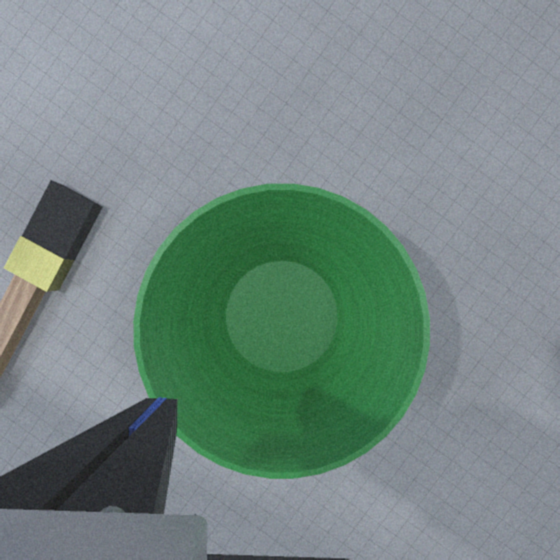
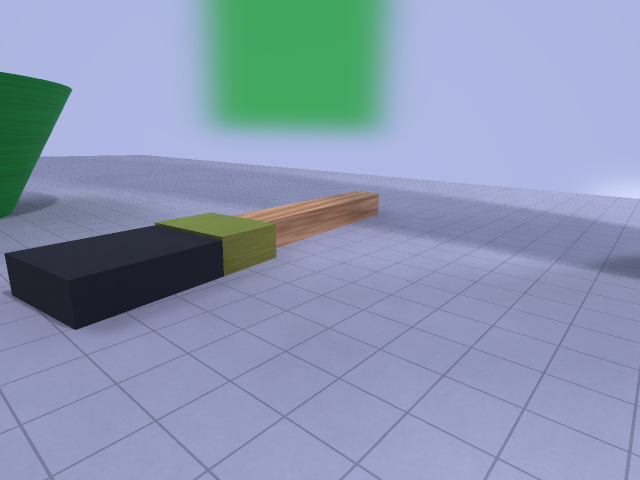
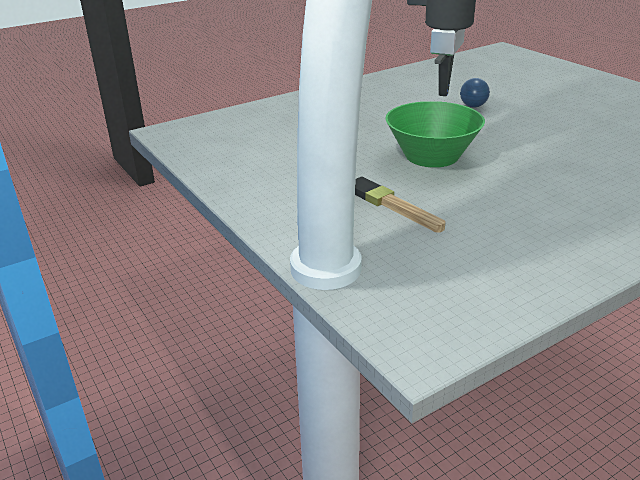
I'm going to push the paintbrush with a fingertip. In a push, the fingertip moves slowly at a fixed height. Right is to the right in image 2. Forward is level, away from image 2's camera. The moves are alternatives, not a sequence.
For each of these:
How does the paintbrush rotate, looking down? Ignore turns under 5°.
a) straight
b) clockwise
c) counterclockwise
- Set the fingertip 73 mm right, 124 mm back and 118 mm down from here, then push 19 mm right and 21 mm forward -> a
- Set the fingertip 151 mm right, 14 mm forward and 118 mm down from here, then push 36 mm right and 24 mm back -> b
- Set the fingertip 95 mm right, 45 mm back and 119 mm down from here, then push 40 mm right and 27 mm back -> c
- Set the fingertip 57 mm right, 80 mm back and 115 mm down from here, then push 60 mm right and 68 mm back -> c
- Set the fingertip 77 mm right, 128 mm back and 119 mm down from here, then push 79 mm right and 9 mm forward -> c
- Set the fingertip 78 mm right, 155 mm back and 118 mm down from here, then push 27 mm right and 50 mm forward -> a
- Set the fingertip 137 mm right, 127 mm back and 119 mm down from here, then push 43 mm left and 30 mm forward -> b
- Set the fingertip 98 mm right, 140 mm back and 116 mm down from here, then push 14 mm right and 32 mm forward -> a
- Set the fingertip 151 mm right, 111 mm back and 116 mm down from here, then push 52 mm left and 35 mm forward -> b
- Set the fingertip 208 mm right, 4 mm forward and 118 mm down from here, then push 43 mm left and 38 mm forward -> c
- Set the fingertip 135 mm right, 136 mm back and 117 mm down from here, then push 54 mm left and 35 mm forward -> b
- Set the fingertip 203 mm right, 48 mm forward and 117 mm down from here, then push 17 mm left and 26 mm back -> a
